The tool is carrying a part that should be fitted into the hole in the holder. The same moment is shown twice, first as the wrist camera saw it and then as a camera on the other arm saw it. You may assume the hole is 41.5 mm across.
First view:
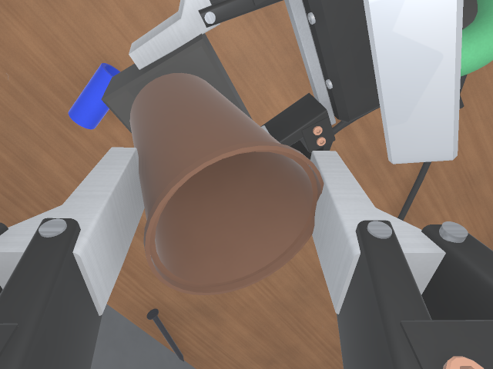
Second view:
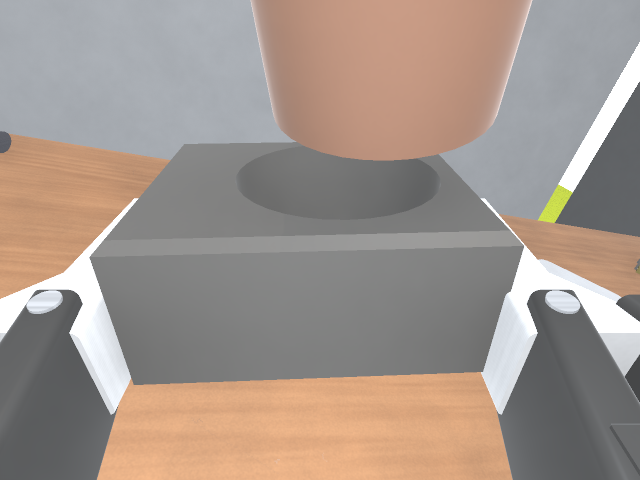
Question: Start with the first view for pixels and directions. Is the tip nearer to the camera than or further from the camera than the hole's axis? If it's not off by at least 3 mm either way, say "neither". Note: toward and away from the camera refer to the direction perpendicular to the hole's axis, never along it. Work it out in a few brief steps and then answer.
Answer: The first view: tip at (179, 120), hole at (182, 121)
The second view: tip at (381, 100), hole at (337, 173)
Let g be the gap along the axis, d the offset away from the first view's camera, and s the offset to the right in the first view
s ≈ -1.3 mm
In the first view it looks -0.3 mm out along the axis: 0.46 g + 0.89 d + 0.01 s = -0.3
In the second view it looks 13.2 mm out along the axis: 0.93 g + 0.17 d - 0.31 s = 13.2
Solving: g = 15.3 mm, d = -8.2 mm
Final answer: Nearer
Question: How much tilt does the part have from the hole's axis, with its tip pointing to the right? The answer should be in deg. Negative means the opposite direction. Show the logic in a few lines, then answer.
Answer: Tip at (179, 120)
50 mm back along its center line: (218, 186)
If it were straight, that would be at (178, 199)
The difference has a component of 39.4 px to the right
At about 3.38 px/mm, that's 39.4 / 3.38 = 11.7 mm
Its tail end leans asin(11.7 / 50) = 14° that way, so its tip points to the left
Final answer: -14
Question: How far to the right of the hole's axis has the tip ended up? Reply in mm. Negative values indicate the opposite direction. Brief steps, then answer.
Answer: Tip at (179, 120), hole at (182, 121)
Gap along the axis ≈ 15.2 mm
Pushed straight in, it lands at (180, 105)
Its miss has a component of 2.9 px to the left
Scale that way ≈ 2.19 px/mm
Offset = 2.9 / 2.19 = 1.3 mm
Final answer: -1.3
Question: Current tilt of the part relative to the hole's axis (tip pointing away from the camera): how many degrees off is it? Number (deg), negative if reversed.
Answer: 4
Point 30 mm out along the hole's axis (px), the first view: (182, 156)
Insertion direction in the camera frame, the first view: [-0.16, -0.62, 0.77]
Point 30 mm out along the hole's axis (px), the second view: (340, 5)
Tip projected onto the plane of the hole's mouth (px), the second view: (375, 179)
